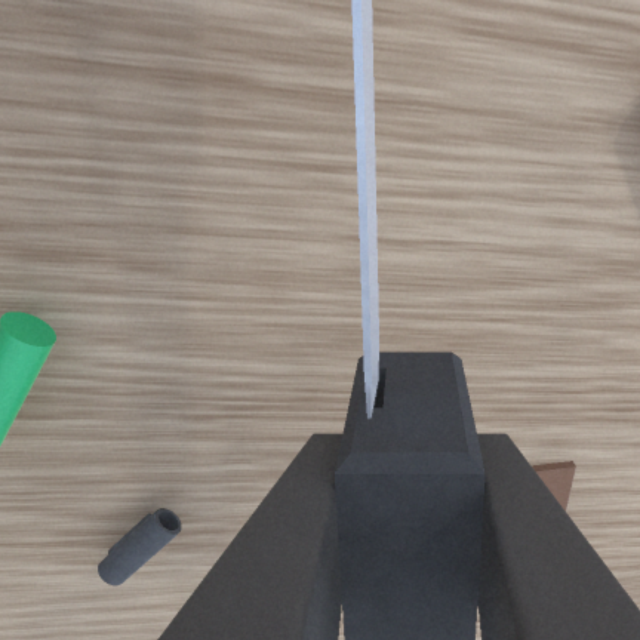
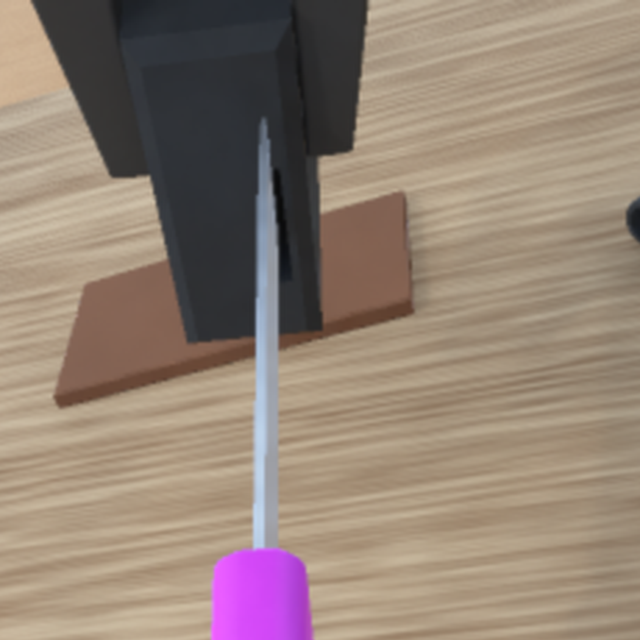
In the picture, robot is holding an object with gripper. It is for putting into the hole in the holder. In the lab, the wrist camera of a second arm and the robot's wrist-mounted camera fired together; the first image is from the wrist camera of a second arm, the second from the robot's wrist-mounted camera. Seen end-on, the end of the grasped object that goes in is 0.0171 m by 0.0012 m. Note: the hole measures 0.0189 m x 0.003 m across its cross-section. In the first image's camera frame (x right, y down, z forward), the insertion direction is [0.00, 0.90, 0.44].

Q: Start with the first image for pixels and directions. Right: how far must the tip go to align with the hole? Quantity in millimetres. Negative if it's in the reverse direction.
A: 0.7
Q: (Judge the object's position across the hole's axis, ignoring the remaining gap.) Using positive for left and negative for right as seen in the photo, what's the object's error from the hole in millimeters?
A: +0.7 mm
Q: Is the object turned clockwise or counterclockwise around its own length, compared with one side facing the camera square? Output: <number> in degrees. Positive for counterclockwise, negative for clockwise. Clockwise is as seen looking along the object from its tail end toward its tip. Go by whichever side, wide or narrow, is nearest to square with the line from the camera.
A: -5.0
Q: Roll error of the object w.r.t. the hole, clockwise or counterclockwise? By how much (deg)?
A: 1.5° clockwise
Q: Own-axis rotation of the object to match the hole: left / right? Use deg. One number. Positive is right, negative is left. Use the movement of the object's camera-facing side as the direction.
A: 1.5
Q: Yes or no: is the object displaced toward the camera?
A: Yes
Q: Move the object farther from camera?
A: Yes
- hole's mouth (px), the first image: [376, 386]
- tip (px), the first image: [373, 397]
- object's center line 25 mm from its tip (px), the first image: [369, 246]
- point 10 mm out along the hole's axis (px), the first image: [375, 334]
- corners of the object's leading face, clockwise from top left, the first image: [375, 378], [378, 378], [371, 418], [367, 418]
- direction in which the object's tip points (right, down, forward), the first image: [0.00, 0.90, 0.44]
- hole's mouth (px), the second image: [276, 228]
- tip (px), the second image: [269, 176]
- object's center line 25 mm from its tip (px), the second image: [268, 302]
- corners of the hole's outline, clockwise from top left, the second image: [258, 170], [279, 167], [293, 281], [274, 283]
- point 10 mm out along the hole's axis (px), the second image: [276, 275]
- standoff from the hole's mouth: 2.1 mm
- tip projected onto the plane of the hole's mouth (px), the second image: [269, 166]
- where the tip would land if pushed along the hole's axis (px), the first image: [373, 408]
